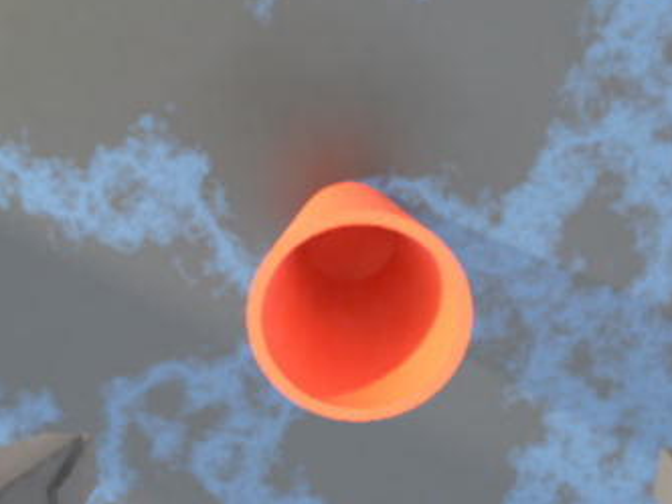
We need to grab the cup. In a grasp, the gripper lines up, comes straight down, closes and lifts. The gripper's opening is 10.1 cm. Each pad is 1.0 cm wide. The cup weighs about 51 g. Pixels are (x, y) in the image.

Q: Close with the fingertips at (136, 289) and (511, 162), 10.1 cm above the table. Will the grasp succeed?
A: No
